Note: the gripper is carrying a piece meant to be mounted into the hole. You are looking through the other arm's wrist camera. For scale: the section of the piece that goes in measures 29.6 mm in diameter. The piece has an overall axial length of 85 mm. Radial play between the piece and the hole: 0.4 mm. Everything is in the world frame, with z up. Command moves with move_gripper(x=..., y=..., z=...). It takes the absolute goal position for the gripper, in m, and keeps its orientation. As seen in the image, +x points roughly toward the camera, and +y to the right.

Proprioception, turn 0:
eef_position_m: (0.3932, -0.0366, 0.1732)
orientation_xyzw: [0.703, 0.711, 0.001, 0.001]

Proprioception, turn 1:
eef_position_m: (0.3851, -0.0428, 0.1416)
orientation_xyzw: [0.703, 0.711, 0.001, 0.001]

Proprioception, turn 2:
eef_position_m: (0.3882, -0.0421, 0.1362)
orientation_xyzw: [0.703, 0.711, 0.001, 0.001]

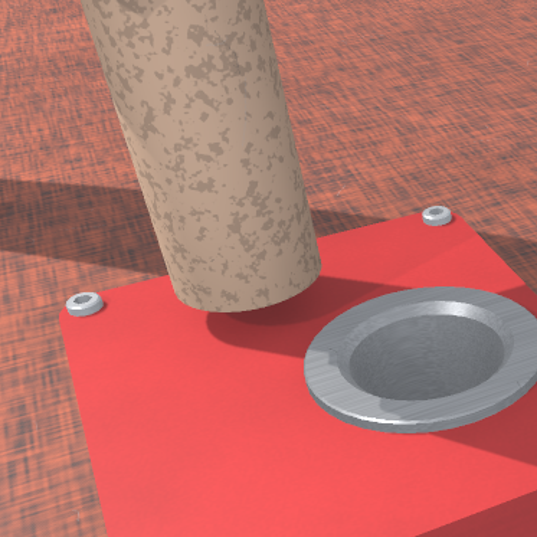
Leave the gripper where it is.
move_gripper(x=0.3882, y=-0.0421, z=0.1362)
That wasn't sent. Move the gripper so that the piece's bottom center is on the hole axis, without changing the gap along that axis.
move_gripper(x=0.4145, y=-0.0064, z=0.1362)
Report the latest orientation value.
[0.703, 0.711, 0.001, 0.001]
